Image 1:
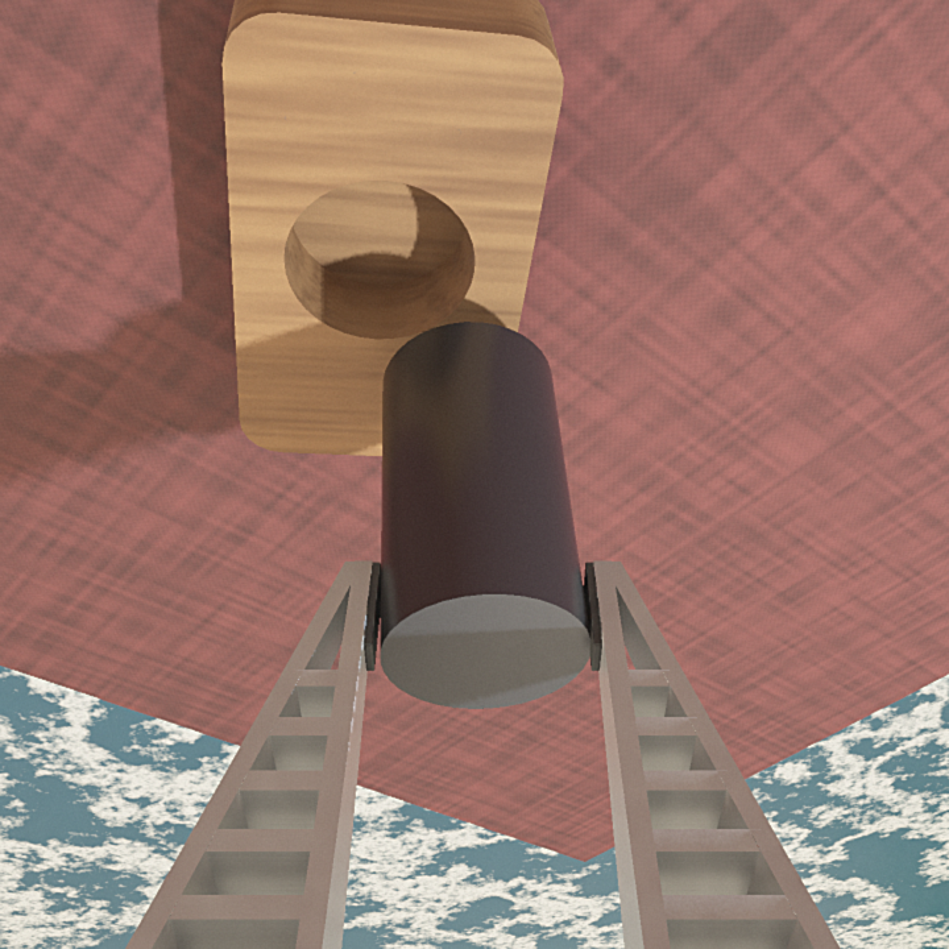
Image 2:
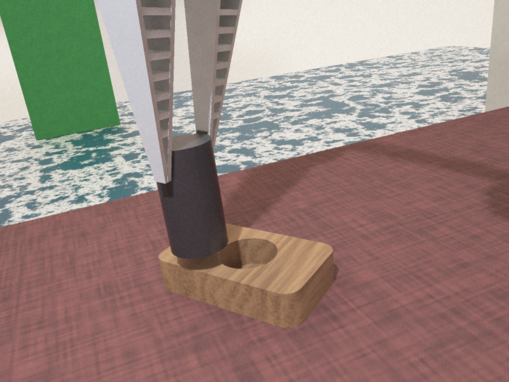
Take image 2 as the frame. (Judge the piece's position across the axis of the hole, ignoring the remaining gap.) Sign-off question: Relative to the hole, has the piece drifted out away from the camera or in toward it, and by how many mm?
In toward the camera, 1.0 mm
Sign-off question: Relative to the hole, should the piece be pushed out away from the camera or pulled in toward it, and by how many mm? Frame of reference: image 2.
Out away from the camera, 1.0 mm
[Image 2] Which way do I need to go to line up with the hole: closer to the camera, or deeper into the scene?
Deeper into the scene.
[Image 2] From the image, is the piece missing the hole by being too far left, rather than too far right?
Yes
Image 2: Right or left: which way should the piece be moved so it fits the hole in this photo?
right
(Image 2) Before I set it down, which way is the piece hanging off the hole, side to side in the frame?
Left
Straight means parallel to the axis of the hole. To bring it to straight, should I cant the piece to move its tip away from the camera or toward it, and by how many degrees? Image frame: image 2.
Tip away from the camera, 1.8°
